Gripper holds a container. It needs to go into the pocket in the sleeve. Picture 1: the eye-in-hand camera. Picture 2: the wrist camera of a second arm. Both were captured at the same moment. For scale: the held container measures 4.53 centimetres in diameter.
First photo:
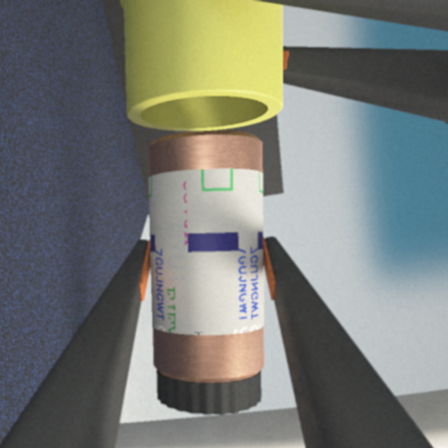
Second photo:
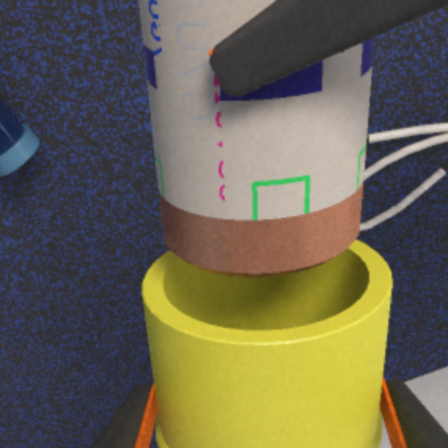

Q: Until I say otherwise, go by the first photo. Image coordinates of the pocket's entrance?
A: (203,114)

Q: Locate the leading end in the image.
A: (204,142)

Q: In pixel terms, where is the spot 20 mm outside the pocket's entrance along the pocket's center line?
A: (204,165)

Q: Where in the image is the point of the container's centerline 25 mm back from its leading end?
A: (205,205)

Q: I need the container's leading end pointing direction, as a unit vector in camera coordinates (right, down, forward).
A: [-0.03, -1.00, -0.08]

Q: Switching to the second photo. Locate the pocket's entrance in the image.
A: (264,275)

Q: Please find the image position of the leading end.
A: (260,235)

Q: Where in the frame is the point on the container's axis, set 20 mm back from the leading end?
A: (259,148)

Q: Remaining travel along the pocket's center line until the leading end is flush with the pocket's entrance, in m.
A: 0.011 m

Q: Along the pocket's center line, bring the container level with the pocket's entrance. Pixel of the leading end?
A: (261,276)

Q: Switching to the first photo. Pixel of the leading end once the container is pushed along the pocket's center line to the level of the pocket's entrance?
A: (203,114)
